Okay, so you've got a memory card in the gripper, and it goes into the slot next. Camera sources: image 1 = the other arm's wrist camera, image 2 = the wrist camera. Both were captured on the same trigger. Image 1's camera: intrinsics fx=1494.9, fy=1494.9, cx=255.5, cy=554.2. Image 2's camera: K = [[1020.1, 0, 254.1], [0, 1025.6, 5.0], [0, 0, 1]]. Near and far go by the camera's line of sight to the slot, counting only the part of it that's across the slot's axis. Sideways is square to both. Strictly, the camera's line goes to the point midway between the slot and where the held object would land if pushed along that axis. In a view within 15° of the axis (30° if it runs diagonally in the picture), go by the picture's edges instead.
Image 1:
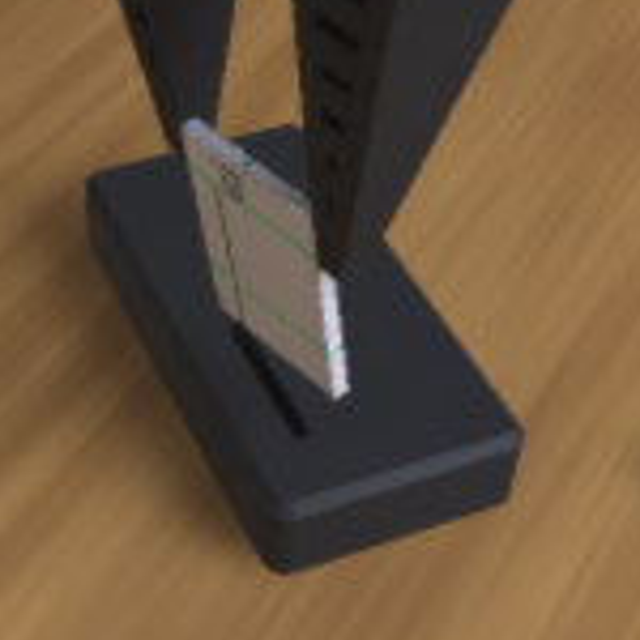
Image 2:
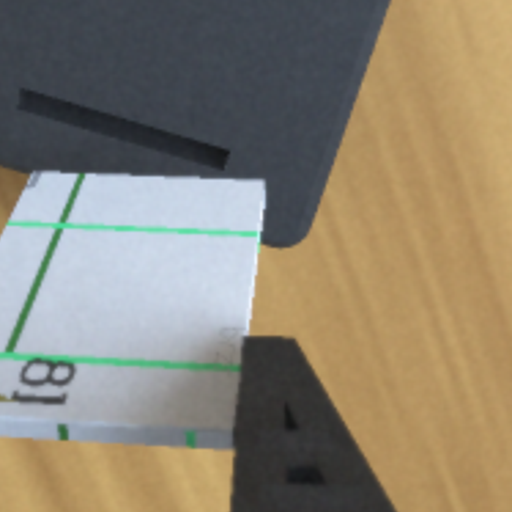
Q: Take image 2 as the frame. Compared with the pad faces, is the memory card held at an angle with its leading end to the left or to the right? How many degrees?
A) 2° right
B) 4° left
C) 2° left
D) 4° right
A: D

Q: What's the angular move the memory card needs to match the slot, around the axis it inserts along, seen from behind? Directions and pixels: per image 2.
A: 17 degrees clockwise

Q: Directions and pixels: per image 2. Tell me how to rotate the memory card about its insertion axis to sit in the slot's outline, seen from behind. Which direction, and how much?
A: Clockwise, 17 degrees

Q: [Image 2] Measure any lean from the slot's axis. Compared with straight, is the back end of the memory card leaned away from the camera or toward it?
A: Away from the camera

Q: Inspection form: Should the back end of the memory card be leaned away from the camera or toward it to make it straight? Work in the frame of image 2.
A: The back end should be leaned 10° toward the camera.

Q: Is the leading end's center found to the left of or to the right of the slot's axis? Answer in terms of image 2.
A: Right

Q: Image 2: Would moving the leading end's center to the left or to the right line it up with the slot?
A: Left
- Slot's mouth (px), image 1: (268, 378)
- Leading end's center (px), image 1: (282, 347)
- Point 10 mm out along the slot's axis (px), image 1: (270, 326)
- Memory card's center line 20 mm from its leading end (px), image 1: (263, 240)
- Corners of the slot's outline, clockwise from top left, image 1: (226, 325), (242, 321), (312, 434), (295, 439)
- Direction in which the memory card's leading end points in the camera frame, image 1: [0.13, 0.55, 0.83]
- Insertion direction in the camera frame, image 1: [-0.02, 0.62, 0.79]
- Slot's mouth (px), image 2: (122, 129)
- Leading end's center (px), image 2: (148, 183)
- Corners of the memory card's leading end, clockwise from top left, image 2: (33, 170), (264, 179), (265, 196), (35, 187)
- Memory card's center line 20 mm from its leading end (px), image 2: (107, 319)
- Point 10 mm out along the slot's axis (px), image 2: (106, 166)
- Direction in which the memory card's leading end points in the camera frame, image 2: [0.08, -0.42, 0.90]
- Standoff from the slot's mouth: 10.4 mm
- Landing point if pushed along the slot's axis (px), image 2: (162, 143)
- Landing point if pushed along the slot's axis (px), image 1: (279, 400)
